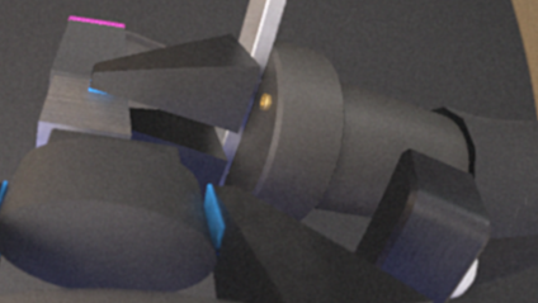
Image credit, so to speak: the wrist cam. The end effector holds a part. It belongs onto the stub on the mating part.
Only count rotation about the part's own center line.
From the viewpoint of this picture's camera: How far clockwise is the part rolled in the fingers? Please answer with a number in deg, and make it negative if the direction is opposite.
8
